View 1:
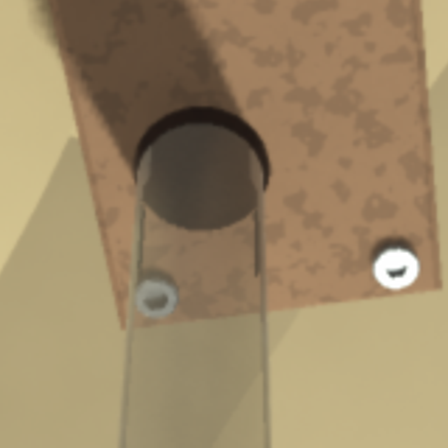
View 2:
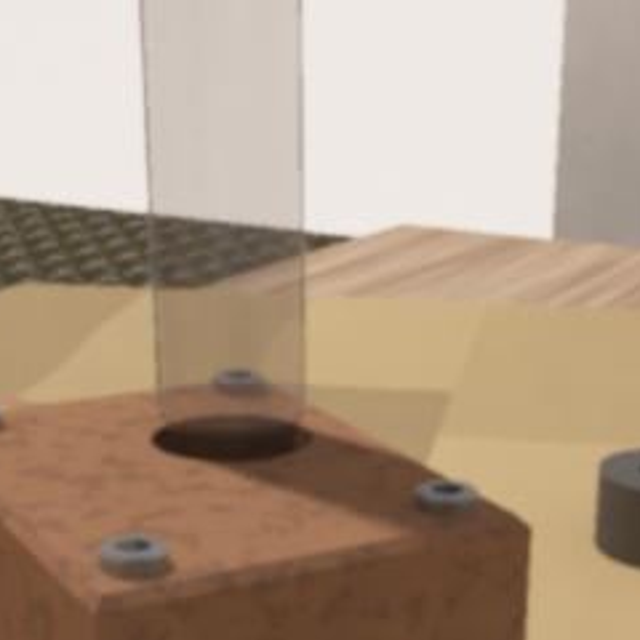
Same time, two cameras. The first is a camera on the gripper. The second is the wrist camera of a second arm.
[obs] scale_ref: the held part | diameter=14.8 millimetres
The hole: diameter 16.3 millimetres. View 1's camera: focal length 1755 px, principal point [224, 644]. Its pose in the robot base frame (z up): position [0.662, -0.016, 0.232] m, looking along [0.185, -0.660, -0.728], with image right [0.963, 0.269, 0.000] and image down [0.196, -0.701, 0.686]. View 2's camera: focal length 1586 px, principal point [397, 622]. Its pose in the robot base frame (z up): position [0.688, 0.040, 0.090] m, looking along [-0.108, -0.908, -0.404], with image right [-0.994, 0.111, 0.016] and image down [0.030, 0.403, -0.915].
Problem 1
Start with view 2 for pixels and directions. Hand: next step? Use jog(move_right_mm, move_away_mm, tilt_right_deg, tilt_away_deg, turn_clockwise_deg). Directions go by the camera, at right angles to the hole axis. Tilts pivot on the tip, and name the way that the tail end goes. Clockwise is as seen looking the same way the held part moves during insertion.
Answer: jog(-0.1, 0.0, 0, 0, 0)
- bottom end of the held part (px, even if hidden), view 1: [200, 178]
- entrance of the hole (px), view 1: [201, 170]
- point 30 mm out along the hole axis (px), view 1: [198, 309]
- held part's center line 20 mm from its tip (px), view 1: [198, 269]
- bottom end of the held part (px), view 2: [232, 418]
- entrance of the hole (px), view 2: [231, 437]
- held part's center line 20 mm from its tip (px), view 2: [226, 216]
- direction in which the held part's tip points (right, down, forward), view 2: [-0.02, 0.91, 0.40]
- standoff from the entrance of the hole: 2.0 mm
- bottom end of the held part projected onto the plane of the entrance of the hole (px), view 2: [232, 437]
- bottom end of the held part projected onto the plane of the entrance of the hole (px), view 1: [200, 170]

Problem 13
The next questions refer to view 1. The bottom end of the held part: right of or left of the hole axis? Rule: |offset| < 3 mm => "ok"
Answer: ok
